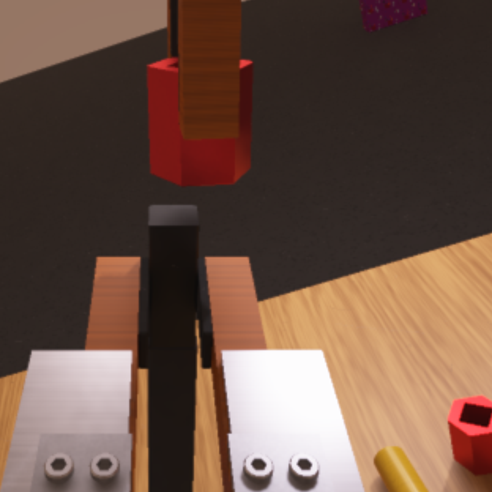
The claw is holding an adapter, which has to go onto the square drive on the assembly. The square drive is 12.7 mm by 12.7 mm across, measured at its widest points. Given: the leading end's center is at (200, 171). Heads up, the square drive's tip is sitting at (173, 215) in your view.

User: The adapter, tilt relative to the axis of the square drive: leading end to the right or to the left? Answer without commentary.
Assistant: right

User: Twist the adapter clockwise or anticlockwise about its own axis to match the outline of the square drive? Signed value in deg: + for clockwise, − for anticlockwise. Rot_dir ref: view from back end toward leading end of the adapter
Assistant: -24.7

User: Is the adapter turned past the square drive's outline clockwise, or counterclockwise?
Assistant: clockwise

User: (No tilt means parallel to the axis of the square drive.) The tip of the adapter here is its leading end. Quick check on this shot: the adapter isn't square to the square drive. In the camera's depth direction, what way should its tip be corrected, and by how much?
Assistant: Away from the camera, 2.7°

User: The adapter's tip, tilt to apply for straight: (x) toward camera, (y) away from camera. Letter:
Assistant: y

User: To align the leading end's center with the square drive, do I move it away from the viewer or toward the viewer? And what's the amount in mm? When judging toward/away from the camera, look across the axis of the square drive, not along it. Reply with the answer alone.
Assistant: toward, 3.1 mm

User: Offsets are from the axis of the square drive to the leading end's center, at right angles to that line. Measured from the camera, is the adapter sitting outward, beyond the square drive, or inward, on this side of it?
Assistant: Outward
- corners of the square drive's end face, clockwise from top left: (149, 205), (196, 205), (199, 225), (148, 225)
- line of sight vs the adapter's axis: 72.0°
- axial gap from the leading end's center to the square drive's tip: 11.0 mm
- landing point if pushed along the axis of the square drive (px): (199, 210)
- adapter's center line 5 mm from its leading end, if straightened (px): (201, 152)
